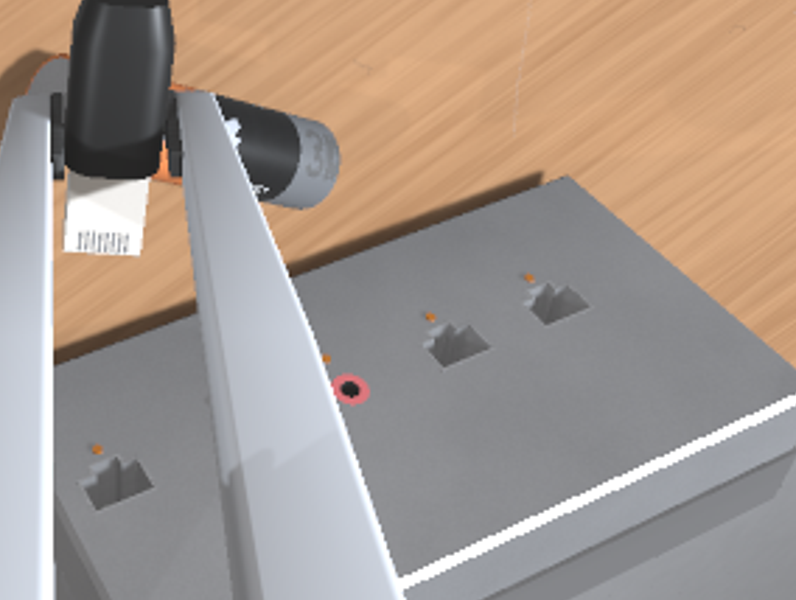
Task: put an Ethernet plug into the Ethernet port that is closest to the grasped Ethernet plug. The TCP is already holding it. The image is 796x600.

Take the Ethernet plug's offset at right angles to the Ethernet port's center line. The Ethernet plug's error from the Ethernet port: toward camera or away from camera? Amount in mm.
Toward camera, 5 mm.

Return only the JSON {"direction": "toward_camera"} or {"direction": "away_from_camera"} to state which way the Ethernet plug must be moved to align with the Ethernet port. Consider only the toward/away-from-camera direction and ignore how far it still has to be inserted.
{"direction": "away_from_camera"}

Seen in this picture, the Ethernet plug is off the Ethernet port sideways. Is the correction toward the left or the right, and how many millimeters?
Toward the right, 3 mm

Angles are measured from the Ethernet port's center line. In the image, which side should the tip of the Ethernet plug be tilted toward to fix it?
Right

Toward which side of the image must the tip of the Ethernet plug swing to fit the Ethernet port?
Right

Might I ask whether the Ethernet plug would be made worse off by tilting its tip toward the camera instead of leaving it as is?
Yes

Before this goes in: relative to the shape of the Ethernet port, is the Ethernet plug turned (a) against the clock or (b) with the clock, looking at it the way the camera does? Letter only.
b

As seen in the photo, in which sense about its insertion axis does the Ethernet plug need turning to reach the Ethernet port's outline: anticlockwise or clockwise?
anticlockwise
